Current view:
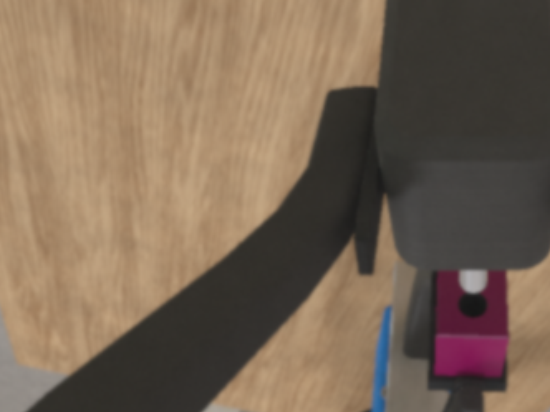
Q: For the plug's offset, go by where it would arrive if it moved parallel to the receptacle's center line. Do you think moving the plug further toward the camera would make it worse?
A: Yes

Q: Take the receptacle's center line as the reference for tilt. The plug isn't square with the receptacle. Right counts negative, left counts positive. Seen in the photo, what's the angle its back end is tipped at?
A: 3°

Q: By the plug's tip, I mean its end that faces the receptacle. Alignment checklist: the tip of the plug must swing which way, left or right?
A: left

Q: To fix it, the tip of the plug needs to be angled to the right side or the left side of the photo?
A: It needs to be angled to the left side.
